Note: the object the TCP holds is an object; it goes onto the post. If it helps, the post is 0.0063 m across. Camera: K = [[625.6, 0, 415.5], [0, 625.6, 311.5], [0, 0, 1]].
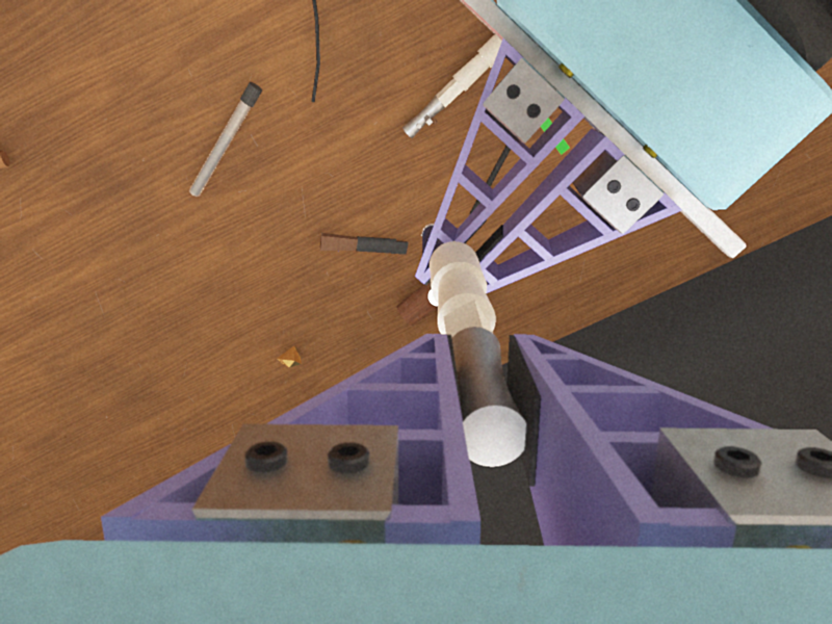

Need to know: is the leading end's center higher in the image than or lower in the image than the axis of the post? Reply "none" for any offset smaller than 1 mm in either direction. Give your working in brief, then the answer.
Leading end at (453, 265), post at (438, 296)
Gap along the axis ≈ 2.2 mm
Pushed straight on, it lands at (453, 263)
Its miss has a component of 32.6 px toward the top of the picture
Scale that way ≈ 3.01 px/mm
Offset = 32.6 / 3.01 = 10.8 mm
Answer: higher
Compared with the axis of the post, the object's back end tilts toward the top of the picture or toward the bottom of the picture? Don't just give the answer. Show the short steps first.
Leading end at (453, 265)
50 mm back along its center line: (467, 323)
If it were straight, that would be at (463, 308)
The difference has a component of 14.7 px toward the bottom of the picture
At about 3.95 px/mm, that's 14.7 / 3.95 = 3.7 mm
Its back end leans asin(3.7 / 50) = 4° that way, so its leading end points toward the top of the picture
Answer: down
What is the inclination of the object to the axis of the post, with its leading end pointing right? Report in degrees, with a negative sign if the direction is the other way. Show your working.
Leading end at (453, 265)
50 mm back along its center line: (467, 323)
If it were straight, that would be at (463, 308)
The difference has a component of 3.8 px right
At about 4.13 px/mm, that's 3.8 / 4.13 = 0.9 mm
Its back end leans asin(0.9 / 50) = 1° that way, so its leading end points left
Answer: -1
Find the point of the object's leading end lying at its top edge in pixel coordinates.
(454, 241)
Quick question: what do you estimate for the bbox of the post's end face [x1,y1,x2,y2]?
[428, 286, 448, 305]
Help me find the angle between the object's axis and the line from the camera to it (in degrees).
17°
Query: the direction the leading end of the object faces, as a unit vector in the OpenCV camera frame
[-0.01, -0.35, 0.94]
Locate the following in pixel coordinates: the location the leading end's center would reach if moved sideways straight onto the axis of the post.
(438, 298)
